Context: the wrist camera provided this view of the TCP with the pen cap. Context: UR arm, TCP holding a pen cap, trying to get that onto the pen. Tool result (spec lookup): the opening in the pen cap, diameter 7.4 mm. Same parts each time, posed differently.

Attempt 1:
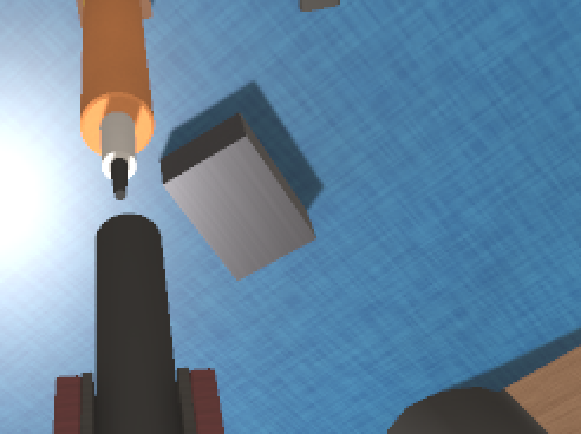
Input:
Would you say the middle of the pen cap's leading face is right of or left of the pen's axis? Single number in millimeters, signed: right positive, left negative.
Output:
1.0
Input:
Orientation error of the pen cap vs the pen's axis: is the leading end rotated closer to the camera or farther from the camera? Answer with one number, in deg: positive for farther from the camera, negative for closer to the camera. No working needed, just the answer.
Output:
0
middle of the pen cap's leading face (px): (128, 240)

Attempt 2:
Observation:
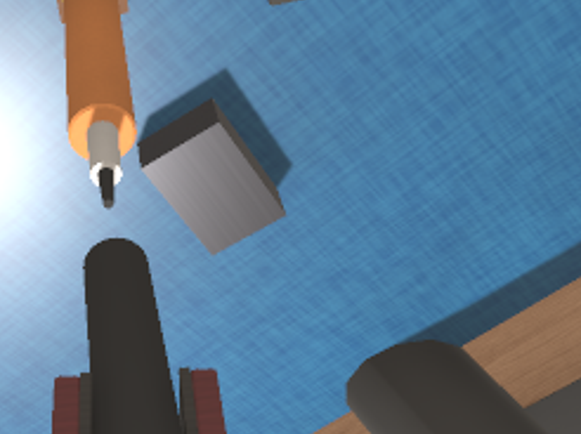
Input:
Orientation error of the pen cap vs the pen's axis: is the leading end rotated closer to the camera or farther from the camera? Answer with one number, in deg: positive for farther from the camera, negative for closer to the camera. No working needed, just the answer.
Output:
11
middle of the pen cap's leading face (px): (115, 265)
